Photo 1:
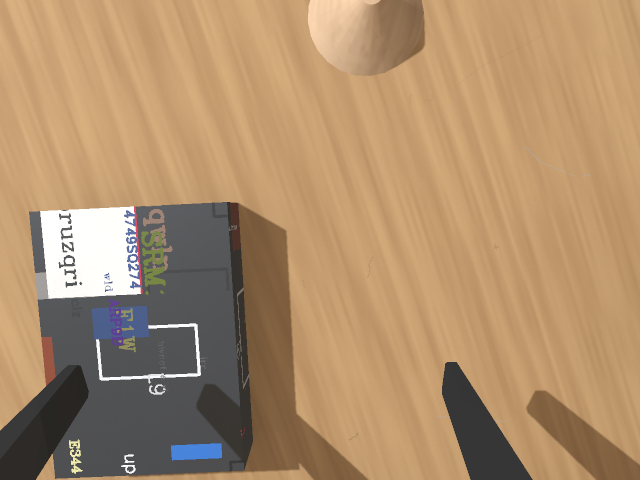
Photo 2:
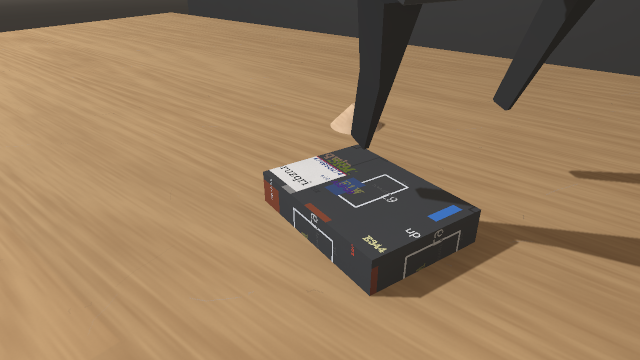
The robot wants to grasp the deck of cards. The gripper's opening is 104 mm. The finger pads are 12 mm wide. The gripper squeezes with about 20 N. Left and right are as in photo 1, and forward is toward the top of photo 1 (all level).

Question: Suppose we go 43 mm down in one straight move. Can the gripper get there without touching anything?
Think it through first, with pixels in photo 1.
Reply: Path of the gripper's tip: (263, 377) to (279, 333)
Height above the table: 48 mm to 5 mm
After 27 mm, a finger hits the deck of cards at (123, 359).
Answer: No.
